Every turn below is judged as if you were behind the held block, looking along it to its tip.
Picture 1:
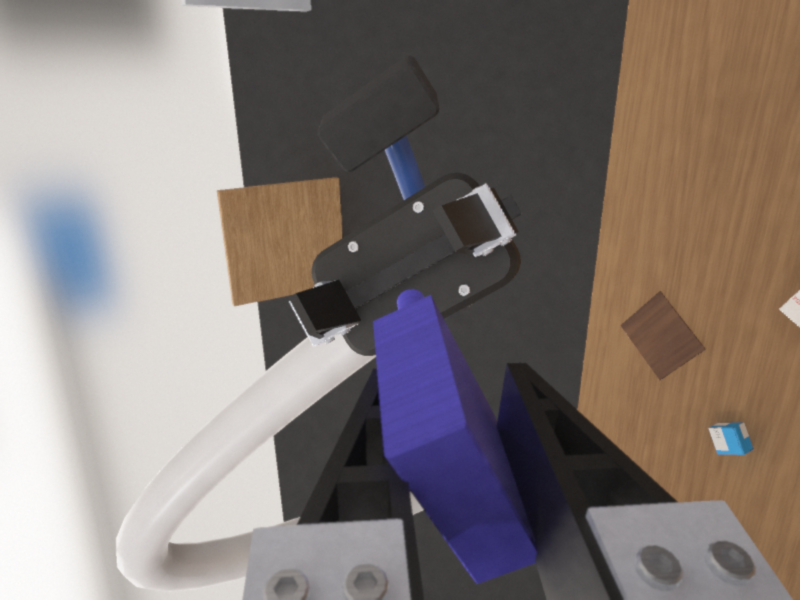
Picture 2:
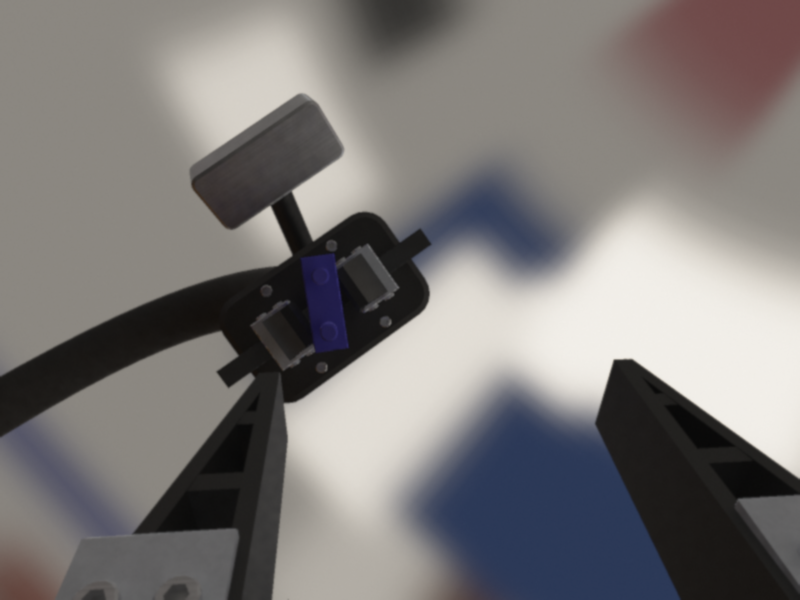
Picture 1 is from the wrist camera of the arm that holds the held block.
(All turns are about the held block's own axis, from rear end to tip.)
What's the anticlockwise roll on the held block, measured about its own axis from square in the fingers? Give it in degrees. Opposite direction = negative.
+27
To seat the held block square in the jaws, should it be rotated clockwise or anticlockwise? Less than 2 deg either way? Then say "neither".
clockwise
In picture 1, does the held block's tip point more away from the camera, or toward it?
away
